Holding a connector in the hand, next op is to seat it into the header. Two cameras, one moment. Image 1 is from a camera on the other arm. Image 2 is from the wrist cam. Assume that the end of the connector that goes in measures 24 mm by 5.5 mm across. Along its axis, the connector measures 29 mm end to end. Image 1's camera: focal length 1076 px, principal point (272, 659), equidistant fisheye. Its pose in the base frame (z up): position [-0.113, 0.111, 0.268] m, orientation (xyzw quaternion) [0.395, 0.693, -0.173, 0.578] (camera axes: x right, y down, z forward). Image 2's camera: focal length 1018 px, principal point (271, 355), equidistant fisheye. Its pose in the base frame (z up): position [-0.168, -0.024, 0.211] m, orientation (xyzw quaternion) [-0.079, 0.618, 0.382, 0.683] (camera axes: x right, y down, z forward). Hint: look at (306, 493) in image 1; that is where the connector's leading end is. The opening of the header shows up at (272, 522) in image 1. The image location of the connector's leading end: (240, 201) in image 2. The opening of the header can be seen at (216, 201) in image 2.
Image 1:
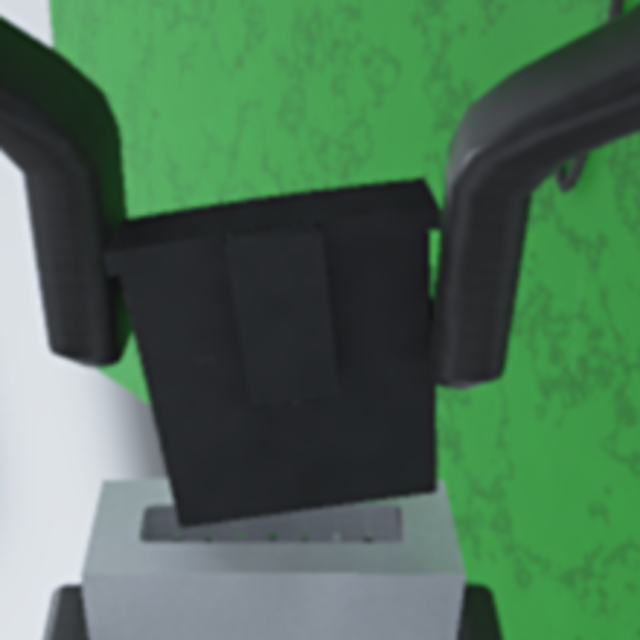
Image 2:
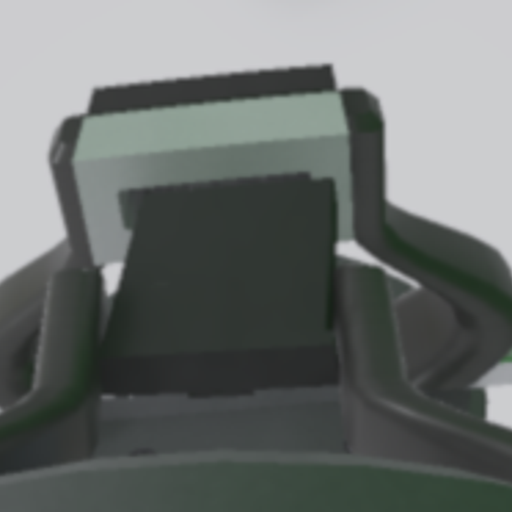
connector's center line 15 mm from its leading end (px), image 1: (288, 357)
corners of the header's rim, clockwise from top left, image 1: (144, 505), (401, 505), (407, 542), (138, 542)
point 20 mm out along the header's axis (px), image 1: (272, 326)
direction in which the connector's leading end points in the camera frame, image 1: [0.12, 0.66, 0.74]
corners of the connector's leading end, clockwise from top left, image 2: (141, 192), (334, 175), (339, 211), (151, 226)
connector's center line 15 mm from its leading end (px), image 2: (227, 282)
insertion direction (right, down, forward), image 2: [-0.04, -0.63, 0.78]
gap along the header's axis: 3 mm
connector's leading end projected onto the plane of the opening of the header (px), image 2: (240, 191)
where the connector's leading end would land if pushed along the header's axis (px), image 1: (306, 516)
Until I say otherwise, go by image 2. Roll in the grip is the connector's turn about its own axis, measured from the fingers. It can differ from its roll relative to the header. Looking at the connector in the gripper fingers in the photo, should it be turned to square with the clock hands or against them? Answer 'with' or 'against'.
with
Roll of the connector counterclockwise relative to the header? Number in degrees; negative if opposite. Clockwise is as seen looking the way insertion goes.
4
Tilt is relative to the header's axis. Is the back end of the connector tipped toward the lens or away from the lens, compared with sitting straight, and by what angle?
Away from the lens, 7°
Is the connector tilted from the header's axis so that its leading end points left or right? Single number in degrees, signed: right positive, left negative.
6
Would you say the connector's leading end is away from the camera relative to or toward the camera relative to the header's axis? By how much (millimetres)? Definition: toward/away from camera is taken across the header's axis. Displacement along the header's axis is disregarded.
1 mm toward
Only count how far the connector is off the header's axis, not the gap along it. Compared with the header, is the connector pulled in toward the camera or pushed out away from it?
Pulled in
